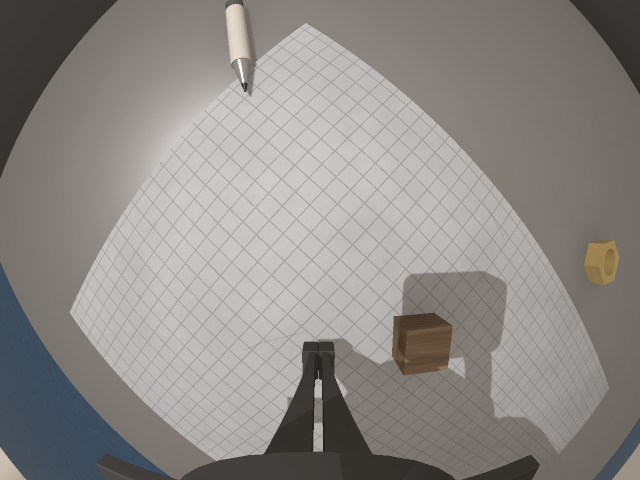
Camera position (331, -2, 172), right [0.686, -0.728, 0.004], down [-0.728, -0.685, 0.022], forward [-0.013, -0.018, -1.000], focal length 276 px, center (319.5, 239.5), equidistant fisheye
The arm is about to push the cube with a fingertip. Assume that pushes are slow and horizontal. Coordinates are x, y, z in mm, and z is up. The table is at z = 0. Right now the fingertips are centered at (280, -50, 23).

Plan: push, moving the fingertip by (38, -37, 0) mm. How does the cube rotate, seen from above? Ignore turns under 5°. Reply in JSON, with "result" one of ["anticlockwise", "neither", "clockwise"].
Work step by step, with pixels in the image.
The push goes from (318, 355) to (407, 347).
In the image, it goes mostly right.
The center of mass is at (420, 342). Projected to the push's height, it's at (425, 347).
The push's line passes through the center of mass.
Pushing right, through the center of mass, slides it with almost no turn.
Answer: {"result": "neither"}
